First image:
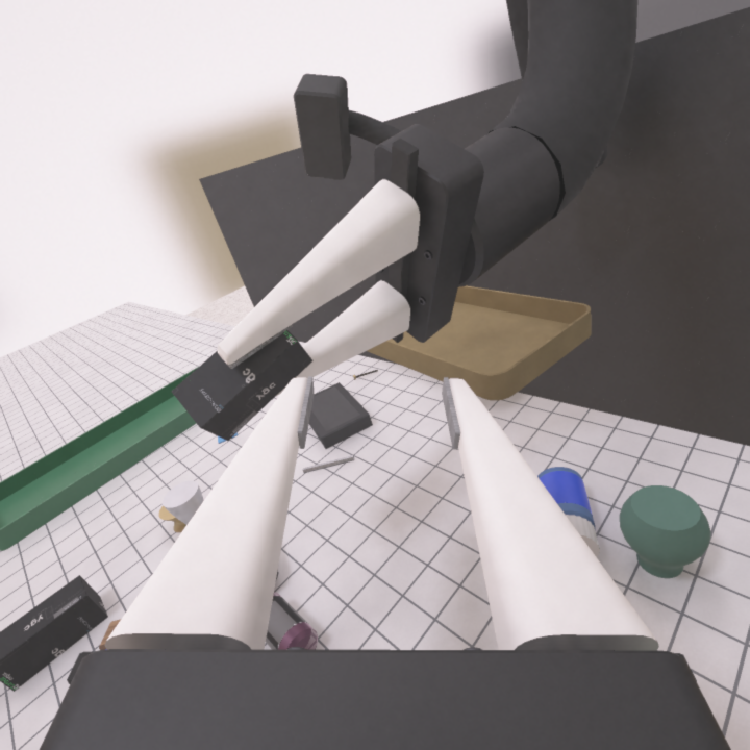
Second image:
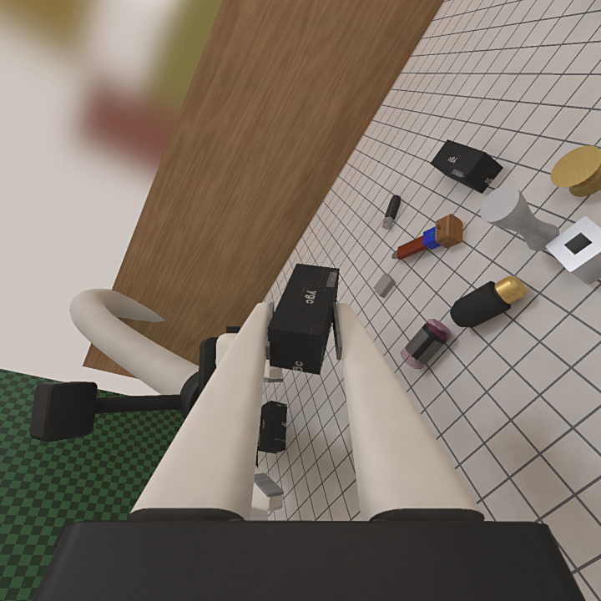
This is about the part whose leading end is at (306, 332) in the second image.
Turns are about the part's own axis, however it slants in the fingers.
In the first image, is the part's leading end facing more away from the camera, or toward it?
Toward
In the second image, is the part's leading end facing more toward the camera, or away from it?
Away
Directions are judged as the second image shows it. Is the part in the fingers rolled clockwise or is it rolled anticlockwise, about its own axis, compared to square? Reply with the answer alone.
Clockwise
